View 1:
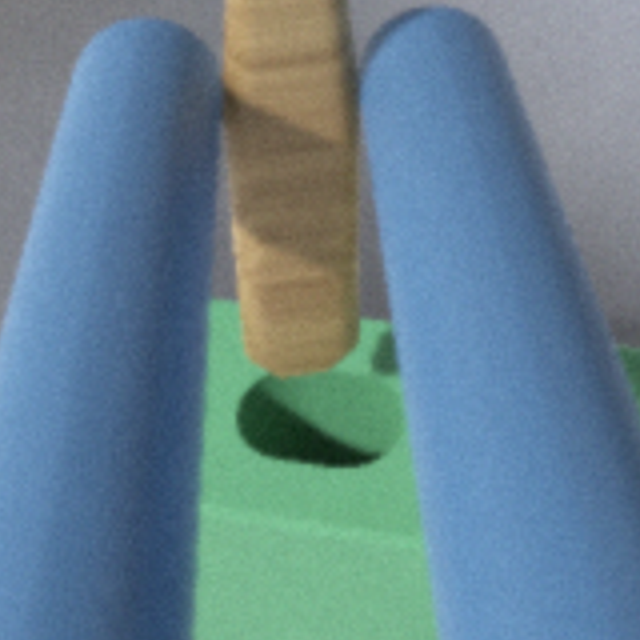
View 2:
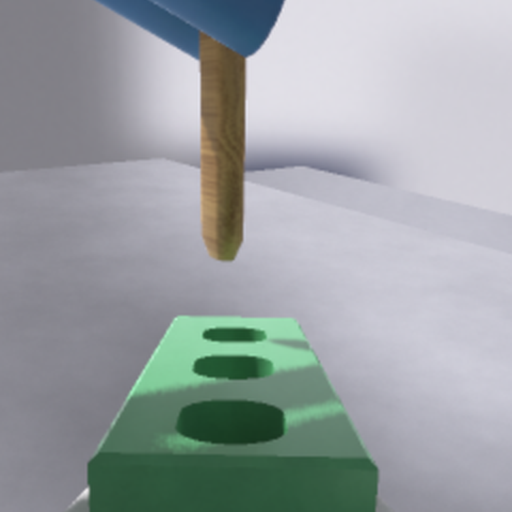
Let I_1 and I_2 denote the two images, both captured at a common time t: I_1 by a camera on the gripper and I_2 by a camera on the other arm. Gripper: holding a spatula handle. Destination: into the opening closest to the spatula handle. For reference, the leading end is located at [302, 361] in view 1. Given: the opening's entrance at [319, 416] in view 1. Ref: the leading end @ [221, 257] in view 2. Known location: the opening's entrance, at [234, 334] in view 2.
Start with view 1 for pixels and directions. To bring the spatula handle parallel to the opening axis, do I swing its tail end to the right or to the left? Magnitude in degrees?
6 degrees left
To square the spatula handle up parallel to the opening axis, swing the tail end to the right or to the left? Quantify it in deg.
6 degrees left
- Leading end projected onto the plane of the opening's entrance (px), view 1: [322, 438]
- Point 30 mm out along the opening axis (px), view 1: [279, 254]
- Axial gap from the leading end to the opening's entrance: 15 mm
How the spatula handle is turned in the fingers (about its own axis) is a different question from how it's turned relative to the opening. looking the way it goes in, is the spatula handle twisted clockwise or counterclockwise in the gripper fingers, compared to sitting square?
counterclockwise
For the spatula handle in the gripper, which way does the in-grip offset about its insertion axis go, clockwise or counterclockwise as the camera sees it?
counterclockwise
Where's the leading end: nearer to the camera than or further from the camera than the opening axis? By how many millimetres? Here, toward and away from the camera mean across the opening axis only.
3 mm nearer
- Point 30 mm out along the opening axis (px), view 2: [237, 179]
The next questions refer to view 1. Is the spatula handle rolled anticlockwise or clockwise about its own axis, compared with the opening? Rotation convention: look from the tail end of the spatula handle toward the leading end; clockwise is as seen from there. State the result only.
Anticlockwise
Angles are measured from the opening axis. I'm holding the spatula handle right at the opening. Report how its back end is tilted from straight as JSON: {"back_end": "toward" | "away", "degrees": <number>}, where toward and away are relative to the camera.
{"back_end": "toward", "degrees": 3}
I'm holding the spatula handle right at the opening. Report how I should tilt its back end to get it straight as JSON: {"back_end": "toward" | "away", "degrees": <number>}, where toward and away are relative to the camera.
{"back_end": "away", "degrees": 3}
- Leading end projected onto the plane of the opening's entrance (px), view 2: [220, 335]
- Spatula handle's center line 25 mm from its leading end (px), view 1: [296, 216]
